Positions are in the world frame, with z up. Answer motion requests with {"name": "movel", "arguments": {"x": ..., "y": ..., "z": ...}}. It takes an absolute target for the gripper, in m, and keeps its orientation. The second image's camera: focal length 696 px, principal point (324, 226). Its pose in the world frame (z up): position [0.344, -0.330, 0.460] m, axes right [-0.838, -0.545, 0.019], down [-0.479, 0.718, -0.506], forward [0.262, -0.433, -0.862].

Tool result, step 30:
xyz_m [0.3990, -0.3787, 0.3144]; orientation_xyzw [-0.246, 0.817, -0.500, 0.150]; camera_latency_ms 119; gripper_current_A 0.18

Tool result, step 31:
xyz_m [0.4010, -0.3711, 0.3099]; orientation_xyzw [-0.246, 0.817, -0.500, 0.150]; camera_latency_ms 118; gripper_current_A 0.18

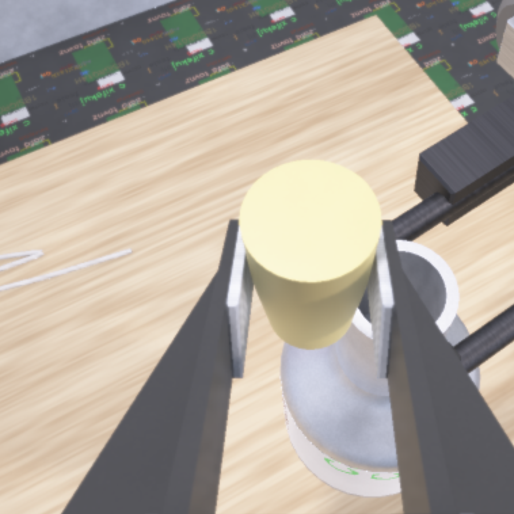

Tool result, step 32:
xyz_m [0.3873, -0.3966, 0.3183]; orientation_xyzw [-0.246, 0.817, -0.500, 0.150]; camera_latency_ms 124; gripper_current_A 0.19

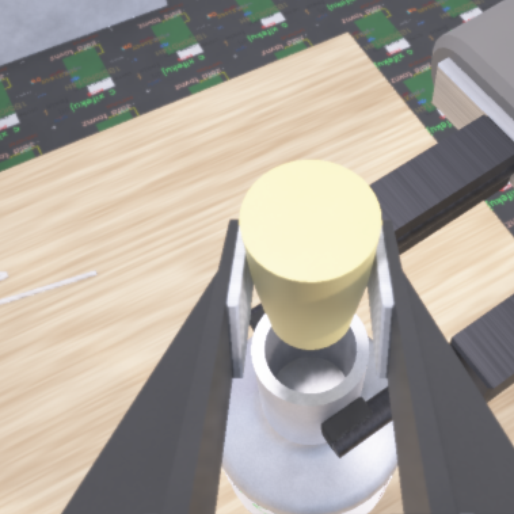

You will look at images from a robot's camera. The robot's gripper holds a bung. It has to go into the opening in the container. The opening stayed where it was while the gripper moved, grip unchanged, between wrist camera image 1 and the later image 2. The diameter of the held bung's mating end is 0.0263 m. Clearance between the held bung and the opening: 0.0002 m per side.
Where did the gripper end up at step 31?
[0.4010, -0.3711, 0.3099]
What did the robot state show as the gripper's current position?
[0.3873, -0.3966, 0.3183]
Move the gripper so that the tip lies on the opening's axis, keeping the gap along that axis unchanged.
{"name": "movel", "arguments": {"x": 0.3874, "y": -0.3967, "z": 0.3183}}
